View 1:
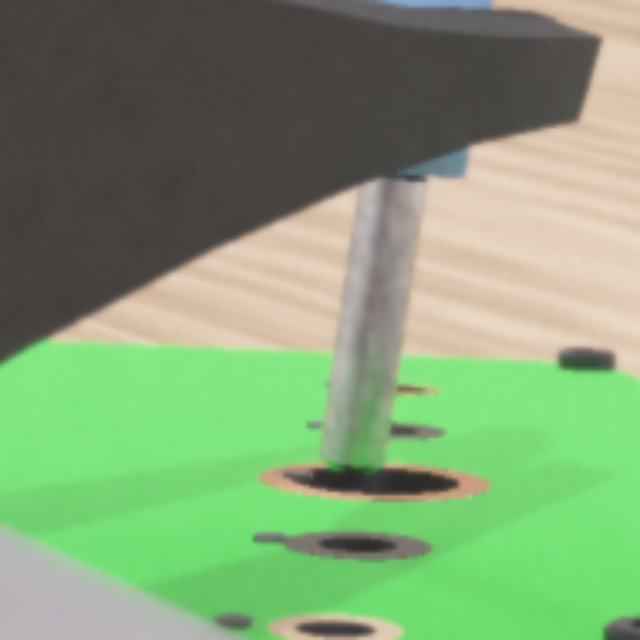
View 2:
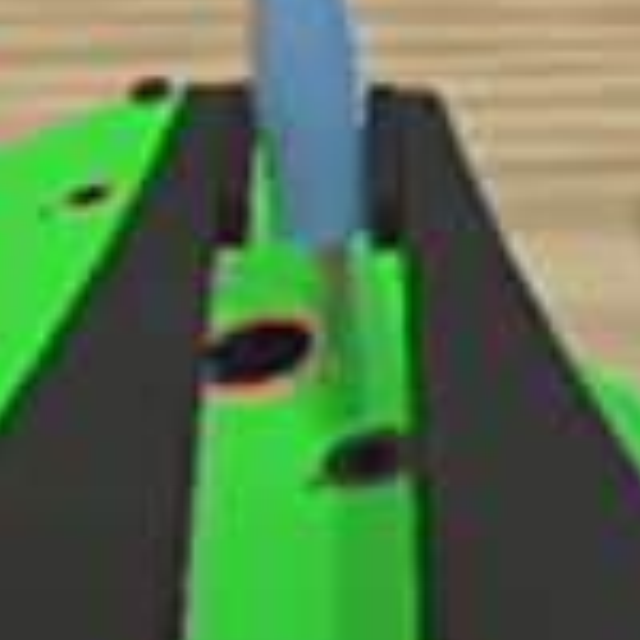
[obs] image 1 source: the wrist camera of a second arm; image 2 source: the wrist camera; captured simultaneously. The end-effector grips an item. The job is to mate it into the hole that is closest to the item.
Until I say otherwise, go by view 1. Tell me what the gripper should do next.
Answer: Tilt the item's back end 6 degrees left and 3 degrees away from the camera, pivoting on its tip. Move the item 1 mm right and 1 mm toward the camera. Then guide it straight in.
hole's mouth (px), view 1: (357, 545)
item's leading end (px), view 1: (350, 468)
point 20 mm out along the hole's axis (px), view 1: (370, 204)
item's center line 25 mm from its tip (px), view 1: (414, 43)
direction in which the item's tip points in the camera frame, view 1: [-0.14, 0.97, 0.22]
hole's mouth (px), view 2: (370, 457)
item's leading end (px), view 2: (347, 414)
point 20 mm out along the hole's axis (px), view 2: (315, 255)
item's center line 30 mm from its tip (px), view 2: (305, 84)
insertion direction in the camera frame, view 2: [0.23, 0.88, 0.42]
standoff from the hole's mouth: 4 mm
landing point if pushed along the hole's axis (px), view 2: (359, 456)
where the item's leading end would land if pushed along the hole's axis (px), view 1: (347, 542)
